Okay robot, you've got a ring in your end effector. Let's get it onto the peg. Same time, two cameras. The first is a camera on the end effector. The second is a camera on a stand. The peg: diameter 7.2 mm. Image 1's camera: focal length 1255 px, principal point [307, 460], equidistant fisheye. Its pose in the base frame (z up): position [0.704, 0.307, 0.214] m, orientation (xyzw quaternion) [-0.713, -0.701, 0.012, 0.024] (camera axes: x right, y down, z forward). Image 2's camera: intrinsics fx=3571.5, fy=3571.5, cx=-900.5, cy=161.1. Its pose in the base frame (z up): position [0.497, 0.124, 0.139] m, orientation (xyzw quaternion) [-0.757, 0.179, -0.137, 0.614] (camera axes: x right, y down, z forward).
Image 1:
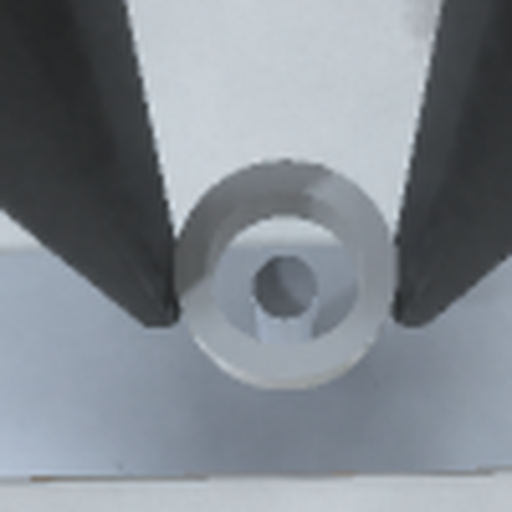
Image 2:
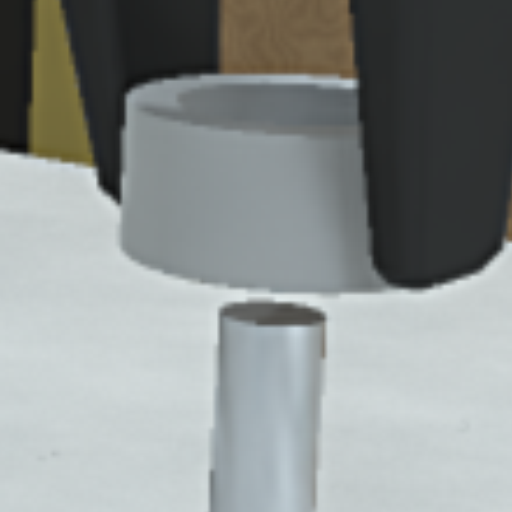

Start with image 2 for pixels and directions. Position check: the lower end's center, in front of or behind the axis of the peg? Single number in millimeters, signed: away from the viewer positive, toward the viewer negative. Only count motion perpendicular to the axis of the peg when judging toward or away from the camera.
+1
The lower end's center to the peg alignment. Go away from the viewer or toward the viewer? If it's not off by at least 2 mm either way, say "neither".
neither
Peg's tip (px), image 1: [285, 287]
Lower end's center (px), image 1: [285, 287]
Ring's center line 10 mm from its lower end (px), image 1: [285, 269]
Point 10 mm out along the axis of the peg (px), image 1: [285, 269]
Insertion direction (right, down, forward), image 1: [-0.02, 0.05, 1.00]
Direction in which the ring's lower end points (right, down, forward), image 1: [-0.02, 0.05, 1.00]
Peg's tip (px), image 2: [273, 313]
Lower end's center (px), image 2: [285, 256]
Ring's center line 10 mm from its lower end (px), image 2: [293, 116]
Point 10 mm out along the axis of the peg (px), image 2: [281, 175]
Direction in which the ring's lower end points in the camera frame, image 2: [0.01, 0.98, 0.21]
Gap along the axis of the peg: 4 mm
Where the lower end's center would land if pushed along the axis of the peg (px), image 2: [281, 312]
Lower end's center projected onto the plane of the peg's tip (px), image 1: [285, 294]
